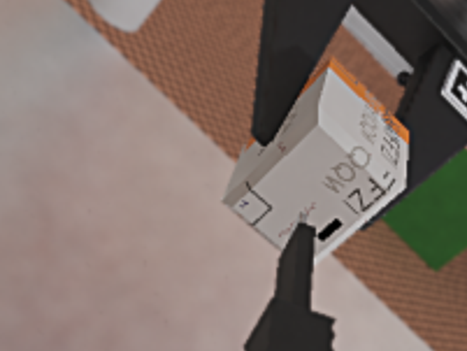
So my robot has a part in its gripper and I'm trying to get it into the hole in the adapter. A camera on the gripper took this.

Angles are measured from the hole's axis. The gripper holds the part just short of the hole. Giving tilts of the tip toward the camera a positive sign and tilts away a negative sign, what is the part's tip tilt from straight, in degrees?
+8.9°
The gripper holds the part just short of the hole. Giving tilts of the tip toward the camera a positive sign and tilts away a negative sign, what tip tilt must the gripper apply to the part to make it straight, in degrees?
-8.9°
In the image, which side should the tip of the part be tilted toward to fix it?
Right
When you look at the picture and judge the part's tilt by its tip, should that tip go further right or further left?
The tip should go further right.
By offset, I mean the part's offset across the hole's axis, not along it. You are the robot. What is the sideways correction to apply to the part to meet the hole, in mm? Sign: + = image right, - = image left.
+7 mm
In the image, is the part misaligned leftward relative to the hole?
Yes
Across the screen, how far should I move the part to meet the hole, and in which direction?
7 mm to the right
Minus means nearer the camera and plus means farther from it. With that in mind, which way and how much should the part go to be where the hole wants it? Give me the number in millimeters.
+12 mm
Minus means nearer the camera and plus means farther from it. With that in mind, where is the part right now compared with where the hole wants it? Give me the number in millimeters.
-12 mm
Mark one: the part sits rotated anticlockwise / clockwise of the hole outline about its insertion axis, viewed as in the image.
anticlockwise
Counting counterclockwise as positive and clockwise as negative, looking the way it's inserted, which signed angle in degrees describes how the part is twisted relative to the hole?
17.9°
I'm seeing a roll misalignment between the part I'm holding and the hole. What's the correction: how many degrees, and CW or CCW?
17.9° CW
